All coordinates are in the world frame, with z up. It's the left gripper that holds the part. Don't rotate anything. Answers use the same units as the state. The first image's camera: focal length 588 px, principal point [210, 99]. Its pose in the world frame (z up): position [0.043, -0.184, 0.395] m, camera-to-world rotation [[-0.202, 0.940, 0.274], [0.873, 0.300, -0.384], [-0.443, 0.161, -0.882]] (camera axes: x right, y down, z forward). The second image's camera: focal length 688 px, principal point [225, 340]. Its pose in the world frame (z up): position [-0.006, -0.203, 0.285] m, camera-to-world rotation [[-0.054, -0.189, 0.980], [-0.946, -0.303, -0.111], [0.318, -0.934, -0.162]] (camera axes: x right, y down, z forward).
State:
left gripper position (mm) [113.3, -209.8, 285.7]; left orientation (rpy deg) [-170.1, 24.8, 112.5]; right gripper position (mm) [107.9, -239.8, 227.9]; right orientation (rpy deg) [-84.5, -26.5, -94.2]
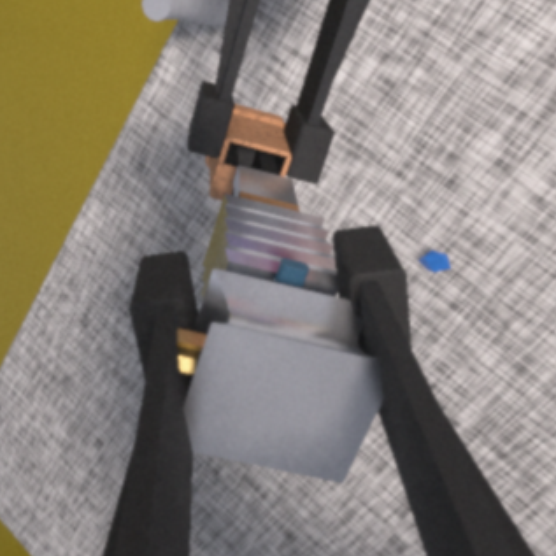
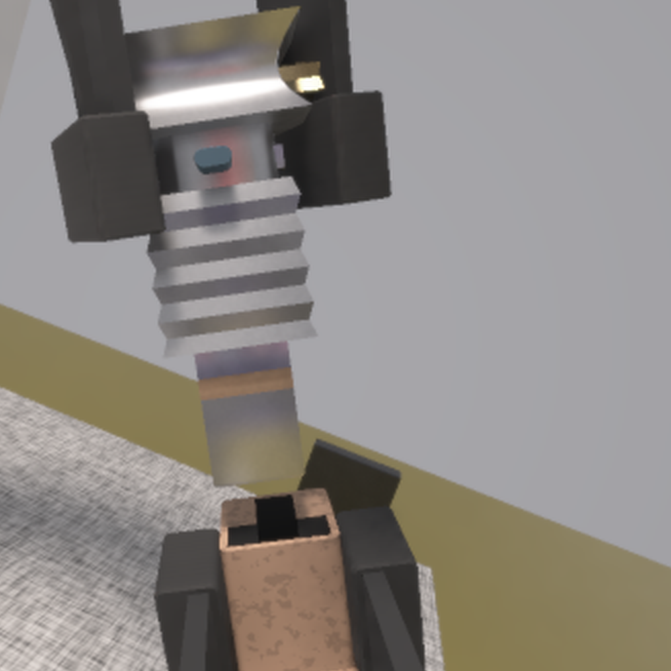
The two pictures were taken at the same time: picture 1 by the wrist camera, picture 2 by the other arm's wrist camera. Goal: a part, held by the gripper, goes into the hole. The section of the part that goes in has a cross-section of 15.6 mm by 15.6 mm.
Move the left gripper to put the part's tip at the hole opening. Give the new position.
[111.8, -215.6, 278.3]
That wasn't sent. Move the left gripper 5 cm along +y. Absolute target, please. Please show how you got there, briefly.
Now at [113.3, -209.8, 285.7]
Move by [0.0, 50.0, 0.0]
x: 113.3 + 0.0 = 113.3
y: -209.8 + 50.0 = -159.8
z: 285.7 + 0.0 = 285.7
Final answer: [113.3, -159.8, 285.7]
